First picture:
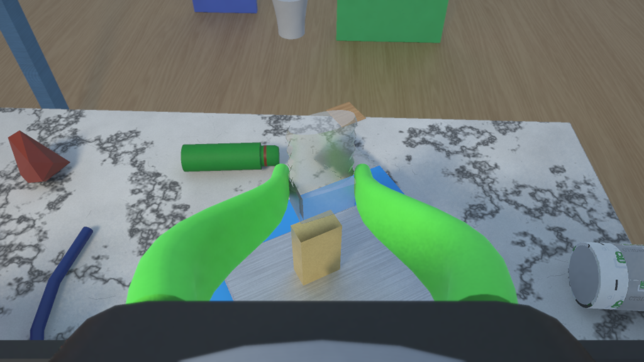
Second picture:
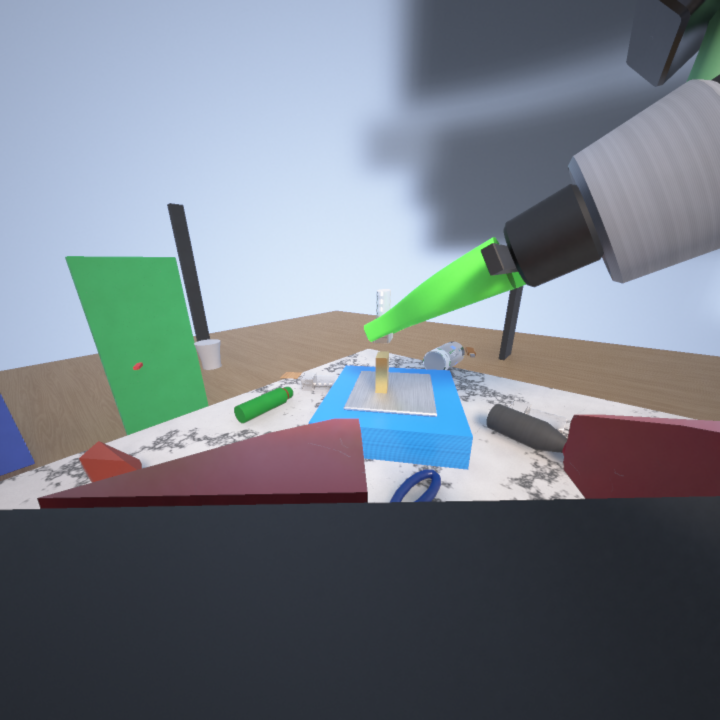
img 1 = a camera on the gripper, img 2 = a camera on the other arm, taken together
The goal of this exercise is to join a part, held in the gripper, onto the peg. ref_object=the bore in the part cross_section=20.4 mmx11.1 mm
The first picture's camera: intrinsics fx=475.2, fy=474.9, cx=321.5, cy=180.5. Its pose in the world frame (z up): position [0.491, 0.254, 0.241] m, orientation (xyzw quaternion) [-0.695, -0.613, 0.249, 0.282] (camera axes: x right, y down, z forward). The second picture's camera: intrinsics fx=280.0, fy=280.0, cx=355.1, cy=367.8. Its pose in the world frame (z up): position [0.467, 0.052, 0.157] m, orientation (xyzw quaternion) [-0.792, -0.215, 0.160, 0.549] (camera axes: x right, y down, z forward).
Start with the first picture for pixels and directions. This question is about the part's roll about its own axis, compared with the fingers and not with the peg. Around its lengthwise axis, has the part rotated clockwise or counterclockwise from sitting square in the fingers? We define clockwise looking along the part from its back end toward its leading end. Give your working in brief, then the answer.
Across its leading end, its midline runs from (294, 211) to (348, 195)
Square in the fingers, that would run from (293, 203) to (350, 203)
So it's rolled about 22° counterclockwise
Answer: Counterclockwise

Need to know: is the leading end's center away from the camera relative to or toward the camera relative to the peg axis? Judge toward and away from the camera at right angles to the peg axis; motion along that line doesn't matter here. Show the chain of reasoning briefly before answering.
The first picture: leading end at (322, 203), peg at (316, 225)
The second picture: leading end at (382, 340), peg at (382, 354)
Let g be the gap along the axis, d the offset away from the first picture's camera, and s the offset to the right in the first picture
s ≈ 2.5 mm
In the first picture it looks 9.0 mm out along the axis: 0.63 g + 0.78 d - 0.01 s = 9.0
In the second picture it looks 12.9 mm out along the axis: 0.95 g + 0.16 d + 0.25 s = 12.9
Solving: g = 12.7 mm, d = 1.3 mm
Answer: Away

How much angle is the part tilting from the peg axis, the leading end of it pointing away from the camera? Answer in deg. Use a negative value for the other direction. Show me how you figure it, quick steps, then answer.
Leading end at (322, 203)
30 mm back along its center line: (322, 149)
If it were straight, that would be at (322, 149)
The difference has a component of 0.0 px away from the camera
At about 1.83 px/mm, that's 0.0 / 1.83 = 0.0 mm
Its back end leans asin(0.0 / 30) = 0° that way
Answer: 0

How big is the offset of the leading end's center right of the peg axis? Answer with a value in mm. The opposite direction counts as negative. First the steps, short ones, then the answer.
Leading end at (322, 203), peg at (316, 225)
Gap along the axis ≈ 12.6 mm
Pushed straight on, it lands at (322, 222)
Its miss has a component of 5.8 px right
Scale that way ≈ 2.33 px/mm
Offset = 5.8 / 2.33 = 2.5 mm
Answer: 2.5

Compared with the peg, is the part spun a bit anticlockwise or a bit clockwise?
clockwise

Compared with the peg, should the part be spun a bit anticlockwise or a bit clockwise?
anticlockwise
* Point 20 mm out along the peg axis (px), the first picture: (315, 194)
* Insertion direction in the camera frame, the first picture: [0.00, 0.70, 0.72]
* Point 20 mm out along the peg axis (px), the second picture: (382, 332)
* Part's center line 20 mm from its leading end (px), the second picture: (383, 317)
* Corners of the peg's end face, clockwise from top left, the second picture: (378, 351), (389, 351), (387, 358), (375, 357)
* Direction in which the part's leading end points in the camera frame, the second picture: [0.02, 0.94, 0.35]
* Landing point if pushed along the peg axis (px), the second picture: (382, 353)

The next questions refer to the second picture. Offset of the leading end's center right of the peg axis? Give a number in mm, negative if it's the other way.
0.1

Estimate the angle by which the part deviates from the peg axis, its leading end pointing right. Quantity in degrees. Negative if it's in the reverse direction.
0
